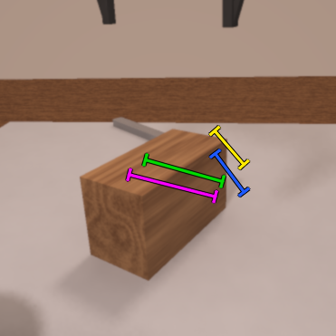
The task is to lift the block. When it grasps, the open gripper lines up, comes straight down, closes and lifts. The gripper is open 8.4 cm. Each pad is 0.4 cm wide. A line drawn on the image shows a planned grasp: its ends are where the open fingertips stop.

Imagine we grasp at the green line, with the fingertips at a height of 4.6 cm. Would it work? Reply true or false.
true
